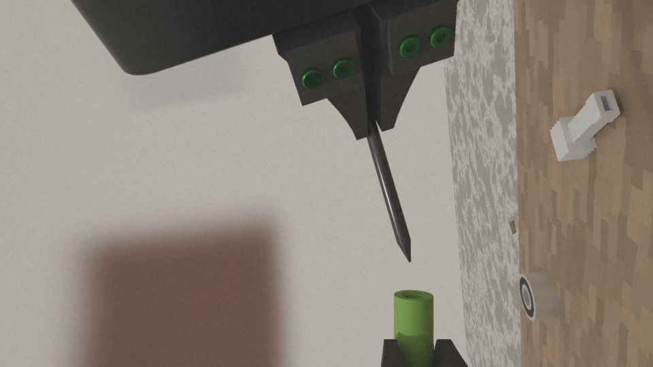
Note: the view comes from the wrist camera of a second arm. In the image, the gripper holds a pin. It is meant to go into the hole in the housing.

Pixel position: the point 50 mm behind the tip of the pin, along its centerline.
(369, 124)
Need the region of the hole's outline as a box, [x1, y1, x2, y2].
[403, 292, 423, 297]
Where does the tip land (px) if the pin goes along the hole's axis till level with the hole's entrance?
(410, 293)
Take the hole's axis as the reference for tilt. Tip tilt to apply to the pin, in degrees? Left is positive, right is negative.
+16°
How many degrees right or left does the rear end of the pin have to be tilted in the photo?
16° right.
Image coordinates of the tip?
(410, 262)
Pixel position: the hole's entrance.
(413, 295)
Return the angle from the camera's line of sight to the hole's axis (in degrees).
75°
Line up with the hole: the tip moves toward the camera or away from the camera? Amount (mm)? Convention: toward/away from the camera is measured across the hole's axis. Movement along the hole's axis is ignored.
toward, 1 mm
